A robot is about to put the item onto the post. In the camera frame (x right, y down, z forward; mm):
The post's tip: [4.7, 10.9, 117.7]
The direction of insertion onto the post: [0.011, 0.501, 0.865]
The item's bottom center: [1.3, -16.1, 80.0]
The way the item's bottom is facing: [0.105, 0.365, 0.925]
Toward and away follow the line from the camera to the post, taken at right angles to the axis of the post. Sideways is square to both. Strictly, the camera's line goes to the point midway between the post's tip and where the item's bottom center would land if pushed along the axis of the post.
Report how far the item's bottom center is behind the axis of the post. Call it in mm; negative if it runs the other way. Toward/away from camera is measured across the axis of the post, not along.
+4.3
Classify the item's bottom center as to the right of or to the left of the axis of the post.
Left
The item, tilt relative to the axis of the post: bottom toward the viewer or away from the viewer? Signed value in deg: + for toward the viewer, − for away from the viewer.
-9
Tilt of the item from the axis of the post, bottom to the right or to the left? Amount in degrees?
Right, 5 deg
